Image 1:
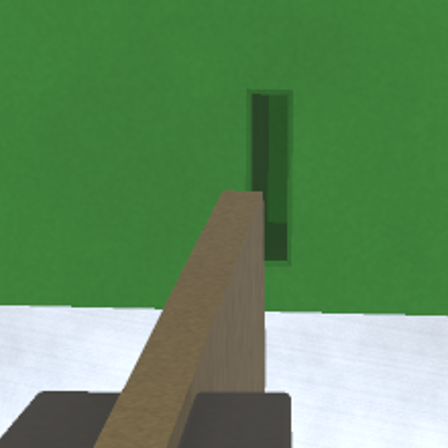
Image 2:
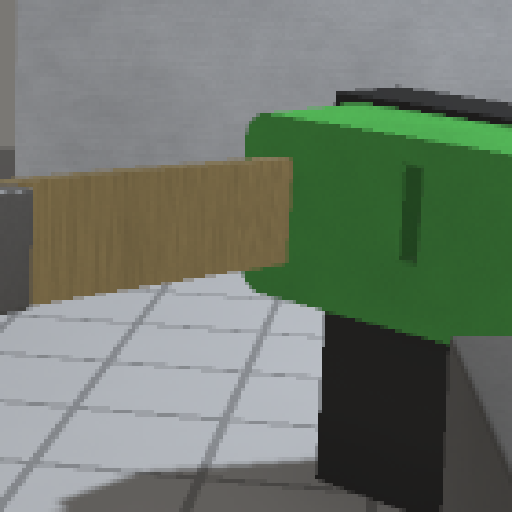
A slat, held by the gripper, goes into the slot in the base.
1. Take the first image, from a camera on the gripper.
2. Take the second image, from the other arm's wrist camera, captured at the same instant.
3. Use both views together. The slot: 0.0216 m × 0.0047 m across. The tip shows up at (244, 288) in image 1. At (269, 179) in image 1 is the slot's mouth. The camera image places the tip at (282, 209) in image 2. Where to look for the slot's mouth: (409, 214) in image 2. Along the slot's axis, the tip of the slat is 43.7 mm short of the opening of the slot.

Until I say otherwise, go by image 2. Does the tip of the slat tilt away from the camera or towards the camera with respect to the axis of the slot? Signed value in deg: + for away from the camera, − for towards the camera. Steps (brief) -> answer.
Tip at (282, 209)
50 mm back along its center line: (94, 232)
If it were straight, that would be at (94, 246)
The difference has a component of 2.7 px towards the camera
At about 3.75 px/mm, that's 2.7 / 3.75 = 0.7 mm
Its tail end leans asin(0.7 / 50) = 1° that way, so its tip points away from the camera
Final answer: 1
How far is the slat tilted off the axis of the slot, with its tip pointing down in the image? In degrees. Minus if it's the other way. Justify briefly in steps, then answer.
Tip at (282, 209)
50 mm back along its center line: (94, 232)
If it were straight, that would be at (94, 246)
The difference has a component of 13.4 px up in the image
At about 5.74 px/mm, that's 13.4 / 5.74 = 2.3 mm
Its tail end leans asin(2.3 / 50) = 3° that way, so its tip points down in the image
Final answer: 3
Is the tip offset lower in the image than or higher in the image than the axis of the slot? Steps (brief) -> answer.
Tip at (282, 209), slot at (409, 214)
Gap along the axis ≈ 43.7 mm
Pushed straight in, it lands at (410, 185)
Its miss has a component of 28.2 px up in the image
Scale that way ≈ 4.48 px/mm
Offset = 28.2 / 4.48 = 6.3 mm
Final answer: Higher
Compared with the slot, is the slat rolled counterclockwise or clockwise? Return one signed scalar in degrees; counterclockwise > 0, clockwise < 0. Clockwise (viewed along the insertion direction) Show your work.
Across its tip, its midline runs from (279, 261) to (285, 157)
Matched to the slot, that would run from (278, 261) to (286, 157)
So it's rolled about 1° counterclockwise
Final answer: 1
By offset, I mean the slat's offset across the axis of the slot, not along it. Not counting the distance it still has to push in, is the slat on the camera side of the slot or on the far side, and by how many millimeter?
On the camera side, 1.9 mm.
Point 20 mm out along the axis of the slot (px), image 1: (258, 198)
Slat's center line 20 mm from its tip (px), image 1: (229, 335)
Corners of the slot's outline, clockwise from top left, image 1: (251, 94), (288, 95), (286, 261), (250, 260)
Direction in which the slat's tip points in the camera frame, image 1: [0.01, -0.29, 0.96]
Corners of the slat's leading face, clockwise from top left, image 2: (277, 156), (293, 158), (287, 263), (271, 260)
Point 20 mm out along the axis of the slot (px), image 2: (354, 226)
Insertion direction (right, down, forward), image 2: [0.66, -0.20, 0.72]
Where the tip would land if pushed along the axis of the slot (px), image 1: (270, 229)
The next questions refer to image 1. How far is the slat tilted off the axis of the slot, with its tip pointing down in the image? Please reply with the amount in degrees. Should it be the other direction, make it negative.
-3
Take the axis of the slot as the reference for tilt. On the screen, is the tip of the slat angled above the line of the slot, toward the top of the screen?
Yes
